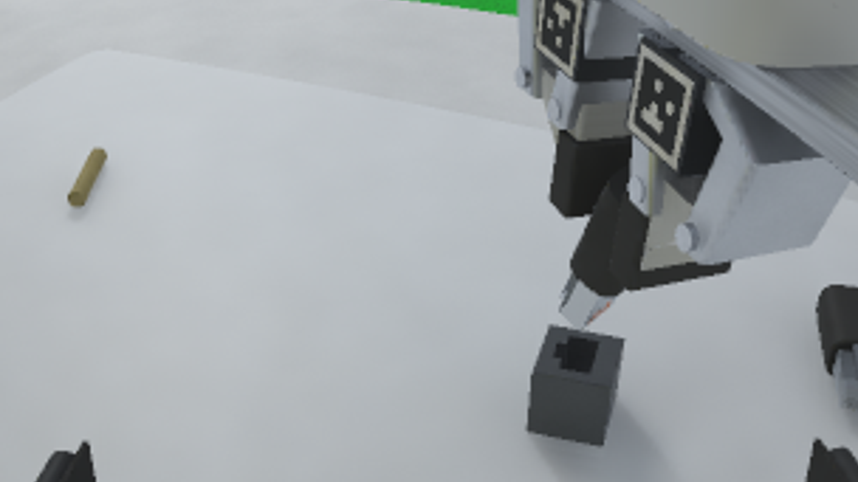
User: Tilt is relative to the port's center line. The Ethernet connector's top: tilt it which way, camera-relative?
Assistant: Away from the camera.
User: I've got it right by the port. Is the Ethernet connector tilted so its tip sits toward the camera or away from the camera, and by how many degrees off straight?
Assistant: Tip away from the camera, 17°
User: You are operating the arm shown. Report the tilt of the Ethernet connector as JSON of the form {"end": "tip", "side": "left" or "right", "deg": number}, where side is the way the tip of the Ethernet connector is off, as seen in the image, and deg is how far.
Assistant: {"end": "tip", "side": "left", "deg": 13}
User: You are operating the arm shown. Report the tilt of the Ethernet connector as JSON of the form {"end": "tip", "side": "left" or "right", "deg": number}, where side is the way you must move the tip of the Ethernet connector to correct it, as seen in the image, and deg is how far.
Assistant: {"end": "tip", "side": "right", "deg": 13}
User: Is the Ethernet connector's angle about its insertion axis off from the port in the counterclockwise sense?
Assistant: No.
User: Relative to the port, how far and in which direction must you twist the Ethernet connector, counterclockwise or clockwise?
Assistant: Twist it 27° counterclockwise.
